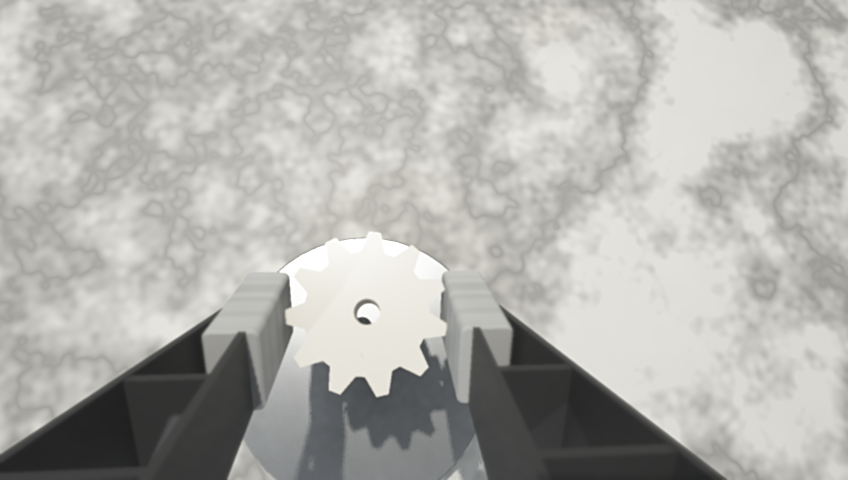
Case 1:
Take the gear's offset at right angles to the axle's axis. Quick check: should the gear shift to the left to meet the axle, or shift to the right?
It should shift to the left.
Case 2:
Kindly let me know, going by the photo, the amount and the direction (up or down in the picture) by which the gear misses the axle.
Up, 3.0 mm
